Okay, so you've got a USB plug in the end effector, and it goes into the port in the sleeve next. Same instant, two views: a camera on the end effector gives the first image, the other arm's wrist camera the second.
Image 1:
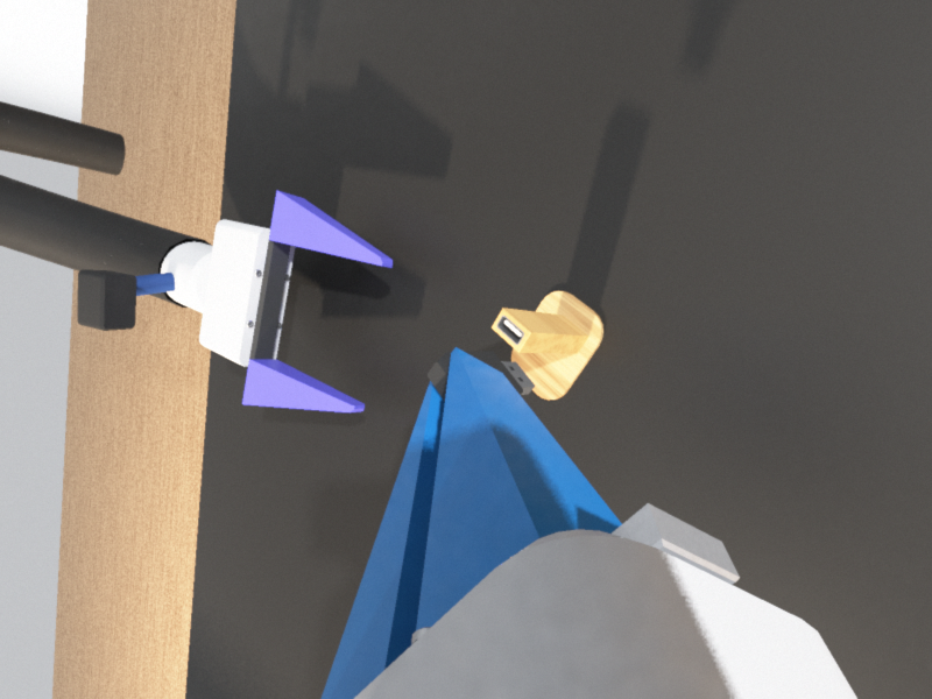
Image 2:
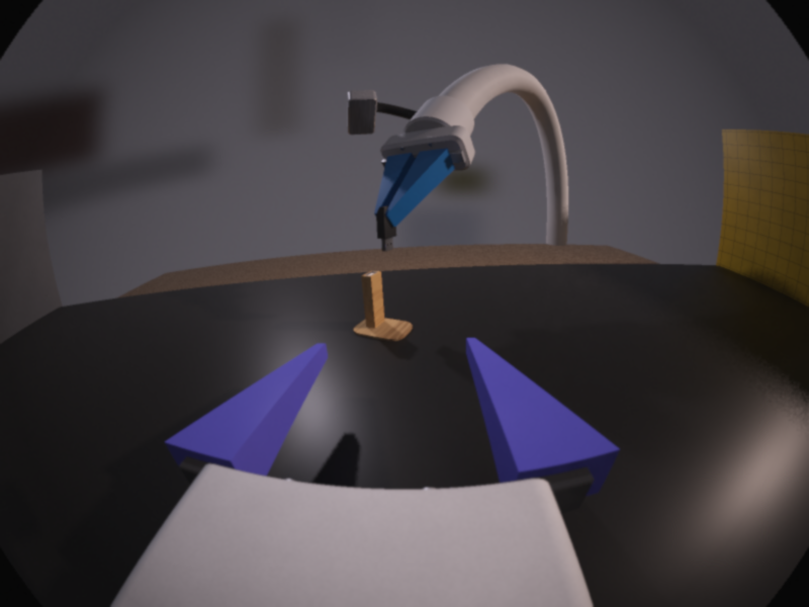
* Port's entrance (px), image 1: [510, 329]
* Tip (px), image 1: [522, 377]
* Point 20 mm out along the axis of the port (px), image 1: [478, 327]
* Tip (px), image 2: [387, 250]
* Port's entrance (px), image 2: [371, 273]
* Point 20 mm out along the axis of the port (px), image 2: [369, 250]
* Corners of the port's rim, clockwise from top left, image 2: [365, 275], [372, 271], [377, 271], [370, 275]
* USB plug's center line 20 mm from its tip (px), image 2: [386, 228]
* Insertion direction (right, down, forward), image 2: [0.04, 0.93, 0.36]
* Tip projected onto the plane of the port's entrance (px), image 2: [388, 267]
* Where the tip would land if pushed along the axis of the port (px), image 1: [546, 376]
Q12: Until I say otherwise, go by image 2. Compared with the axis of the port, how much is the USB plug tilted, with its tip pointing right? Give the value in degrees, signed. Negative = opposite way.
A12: -1
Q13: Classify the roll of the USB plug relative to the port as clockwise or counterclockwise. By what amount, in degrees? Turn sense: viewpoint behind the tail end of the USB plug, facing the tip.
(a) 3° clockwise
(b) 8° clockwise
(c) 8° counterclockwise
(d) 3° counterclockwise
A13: b
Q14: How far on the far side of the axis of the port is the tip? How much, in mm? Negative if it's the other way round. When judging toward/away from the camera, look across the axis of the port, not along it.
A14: 18.8
